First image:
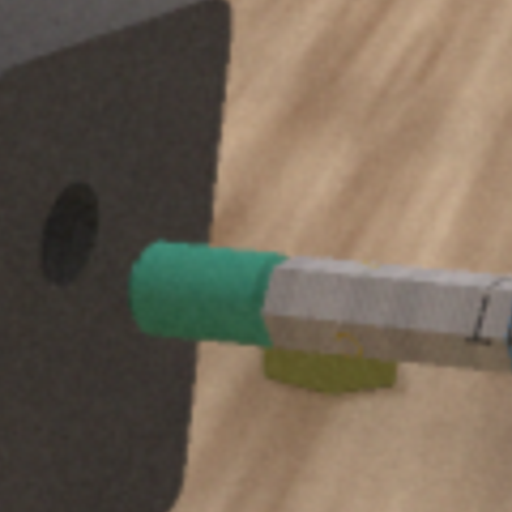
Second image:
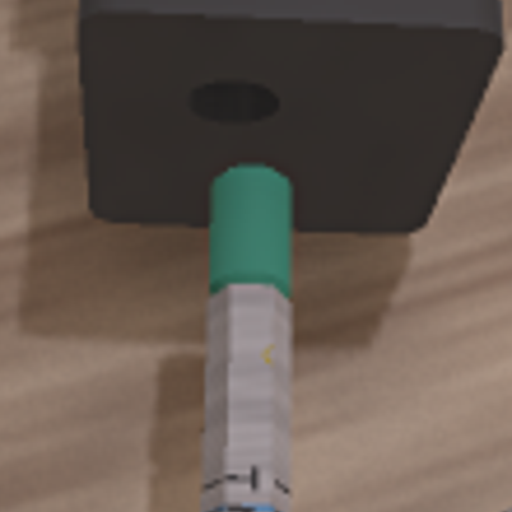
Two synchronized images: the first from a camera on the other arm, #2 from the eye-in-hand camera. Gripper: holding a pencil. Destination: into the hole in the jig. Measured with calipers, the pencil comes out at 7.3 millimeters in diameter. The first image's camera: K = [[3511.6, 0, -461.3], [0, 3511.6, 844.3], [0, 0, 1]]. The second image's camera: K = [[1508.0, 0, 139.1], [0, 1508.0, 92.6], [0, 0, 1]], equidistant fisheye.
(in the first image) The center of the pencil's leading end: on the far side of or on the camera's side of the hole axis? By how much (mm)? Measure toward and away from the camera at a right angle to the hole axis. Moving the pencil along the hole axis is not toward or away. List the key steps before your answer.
The first image: leading end at (145, 287), hole at (69, 234)
The second image: leading end at (251, 179), hole at (232, 102)
Let g be the gap along the axis, d the offset away from the first image's camera, and s the offset downward in the first image
s ≈ 2.5 mm
In the first image it looks 6.8 mm out along the axis: 0.87 g + 0.5 d = 6.8
In the second image it looks 1.9 mm across the axis (right is positive): 0.92 d - 0.39 s = 1.9
Solving: g = 6.0 mm, d = 3.1 mm
=> 3.1 mm to the far side
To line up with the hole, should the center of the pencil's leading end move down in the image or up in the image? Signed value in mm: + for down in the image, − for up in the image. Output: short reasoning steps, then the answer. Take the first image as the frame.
Leading end at (145, 287), hole at (69, 234)
Gap along the axis ≈ 6.1 mm
Pushed straight in, it lands at (80, 270)
Its miss has a component of 32.2 px down in the image
Scale that way ≈ 12.74 px/mm
Offset = 32.2 / 12.74 = 2.5 mm
=> -2.5
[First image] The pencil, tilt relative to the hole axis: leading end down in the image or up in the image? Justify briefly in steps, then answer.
Leading end at (145, 287)
20 mm back along its center line: (372, 310)
If it were straight, that would be at (370, 344)
The difference has a component of 33.4 px up in the image
At about 13.41 px/mm, that's 33.4 / 13.41 = 2.5 mm
Its rear end leans asin(2.5 / 20) = 7° that way, so its leading end points down in the image
=> Down
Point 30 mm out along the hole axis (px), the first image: (410, 319)
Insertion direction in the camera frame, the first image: [-0.76, -0.31, 0.57]
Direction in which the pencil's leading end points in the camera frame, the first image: [-0.76, -0.19, 0.63]
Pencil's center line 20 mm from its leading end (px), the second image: (248, 378)
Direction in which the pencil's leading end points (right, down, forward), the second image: [0.05, -0.82, 0.57]
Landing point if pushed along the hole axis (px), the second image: (252, 120)
